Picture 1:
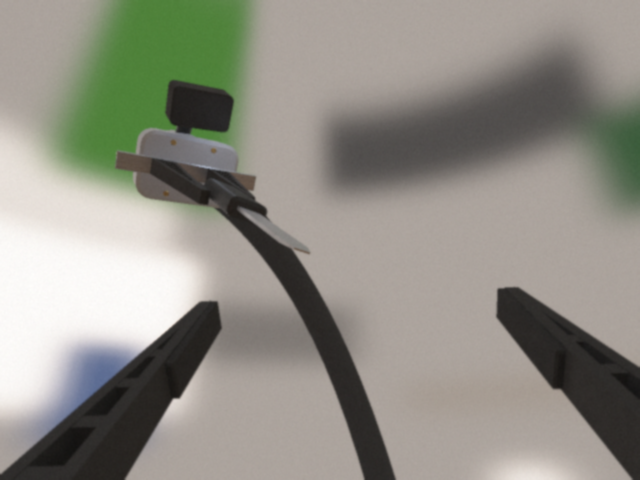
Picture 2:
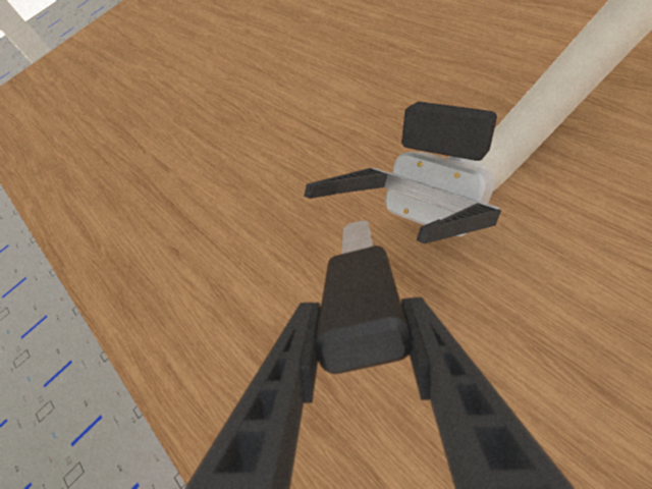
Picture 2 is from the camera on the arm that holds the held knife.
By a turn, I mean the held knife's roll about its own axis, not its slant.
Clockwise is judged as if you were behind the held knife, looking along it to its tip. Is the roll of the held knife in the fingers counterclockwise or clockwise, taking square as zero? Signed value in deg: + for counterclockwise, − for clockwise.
+12
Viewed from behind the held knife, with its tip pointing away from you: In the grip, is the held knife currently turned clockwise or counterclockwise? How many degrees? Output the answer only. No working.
12° counterclockwise
